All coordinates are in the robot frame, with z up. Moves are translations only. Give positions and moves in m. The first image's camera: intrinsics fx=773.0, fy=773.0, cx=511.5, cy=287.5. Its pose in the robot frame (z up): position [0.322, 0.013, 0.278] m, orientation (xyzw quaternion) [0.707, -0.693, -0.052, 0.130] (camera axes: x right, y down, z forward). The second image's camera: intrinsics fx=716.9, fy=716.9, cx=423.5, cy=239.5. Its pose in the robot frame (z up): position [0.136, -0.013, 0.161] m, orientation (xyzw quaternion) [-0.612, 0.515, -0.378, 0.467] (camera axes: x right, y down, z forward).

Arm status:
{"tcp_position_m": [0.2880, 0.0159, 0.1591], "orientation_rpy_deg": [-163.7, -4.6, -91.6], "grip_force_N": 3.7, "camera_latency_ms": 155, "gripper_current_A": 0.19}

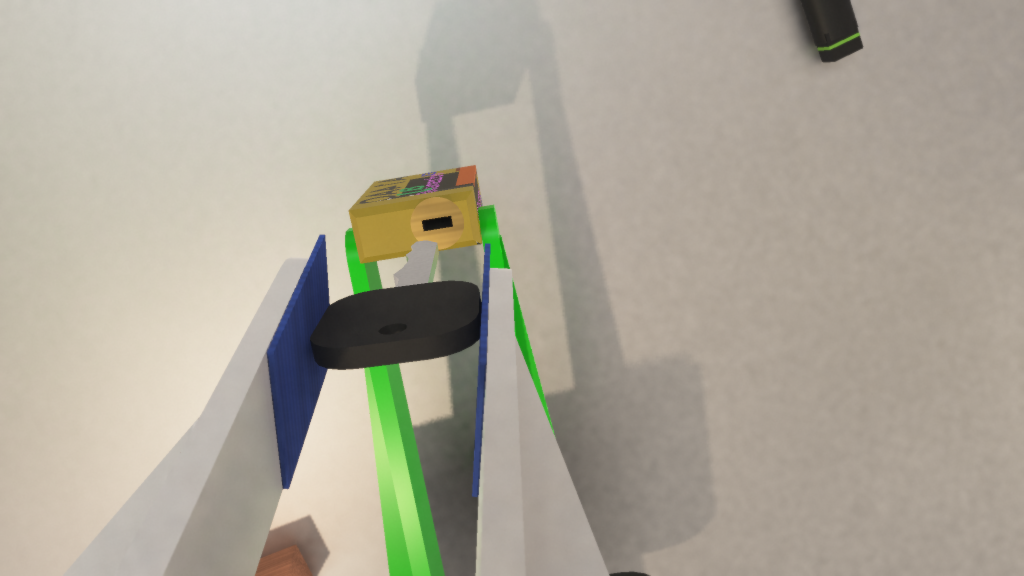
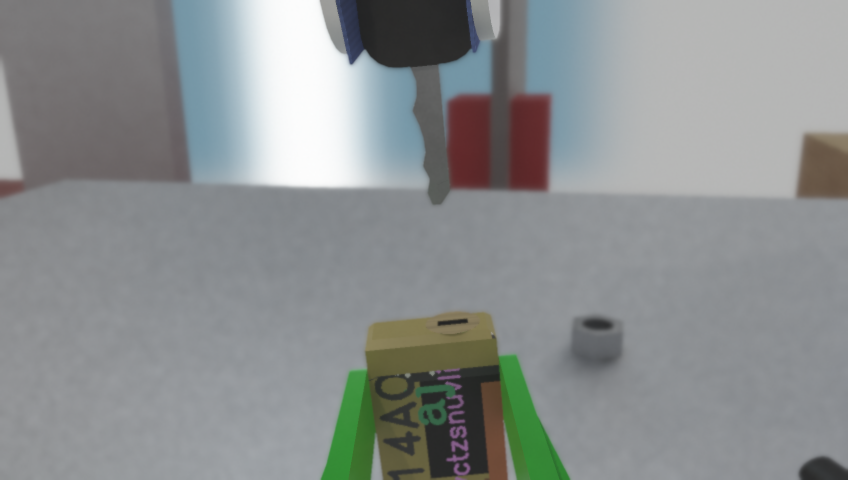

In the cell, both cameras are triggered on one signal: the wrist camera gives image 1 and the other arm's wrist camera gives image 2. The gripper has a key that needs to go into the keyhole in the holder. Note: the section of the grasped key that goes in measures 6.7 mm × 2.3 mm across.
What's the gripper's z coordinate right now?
0.1591
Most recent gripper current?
0.19 A
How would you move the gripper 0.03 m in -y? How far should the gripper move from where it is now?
[0.0000, -0.0300, 0.0000]
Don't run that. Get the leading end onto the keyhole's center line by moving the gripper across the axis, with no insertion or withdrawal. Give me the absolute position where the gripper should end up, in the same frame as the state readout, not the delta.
[0.2866, 0.0147, 0.1591]
